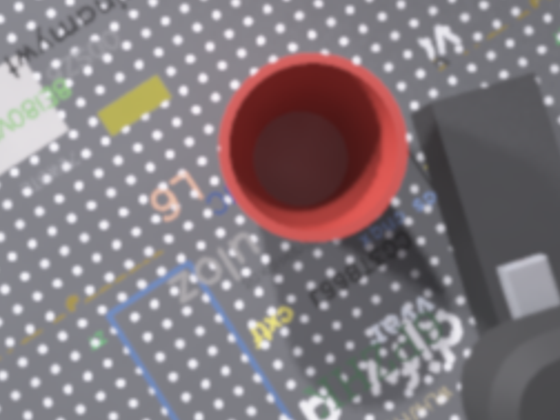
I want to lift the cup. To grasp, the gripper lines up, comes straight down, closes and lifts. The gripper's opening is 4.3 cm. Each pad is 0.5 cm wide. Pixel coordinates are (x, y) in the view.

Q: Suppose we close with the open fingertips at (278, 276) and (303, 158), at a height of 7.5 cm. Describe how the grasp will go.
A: It's held firmly, and lifts cleanly.
